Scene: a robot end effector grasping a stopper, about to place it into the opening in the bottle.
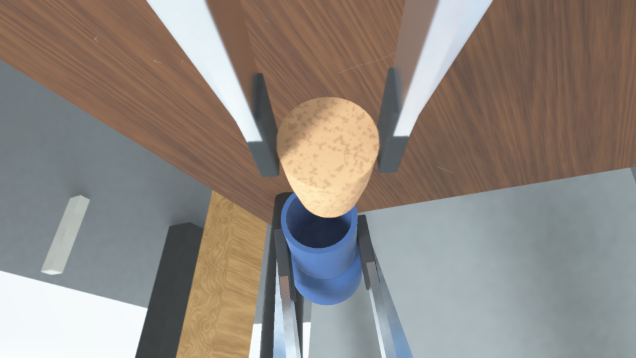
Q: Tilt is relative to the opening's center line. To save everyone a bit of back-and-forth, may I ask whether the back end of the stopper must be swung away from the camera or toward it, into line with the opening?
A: Away
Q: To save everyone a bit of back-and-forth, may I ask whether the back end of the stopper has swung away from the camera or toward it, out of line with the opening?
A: Toward
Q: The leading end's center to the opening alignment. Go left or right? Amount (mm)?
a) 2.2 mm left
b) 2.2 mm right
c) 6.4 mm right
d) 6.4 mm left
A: d
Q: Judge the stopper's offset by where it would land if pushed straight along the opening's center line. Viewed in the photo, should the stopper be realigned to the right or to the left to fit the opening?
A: Left
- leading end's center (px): (329, 187)
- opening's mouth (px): (318, 216)
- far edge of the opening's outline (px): (315, 187)
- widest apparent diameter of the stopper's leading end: 62 px
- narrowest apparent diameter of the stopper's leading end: 58 px
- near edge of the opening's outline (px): (322, 248)
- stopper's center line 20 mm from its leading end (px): (328, 169)
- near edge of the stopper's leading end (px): (332, 217)
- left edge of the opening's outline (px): (286, 220)
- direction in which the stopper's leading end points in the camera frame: [0.04, 0.38, 0.92]
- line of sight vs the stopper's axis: 21°
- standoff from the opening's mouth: 30.7 mm
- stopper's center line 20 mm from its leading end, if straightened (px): (327, 164)
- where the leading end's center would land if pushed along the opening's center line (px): (331, 215)
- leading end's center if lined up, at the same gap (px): (314, 188)
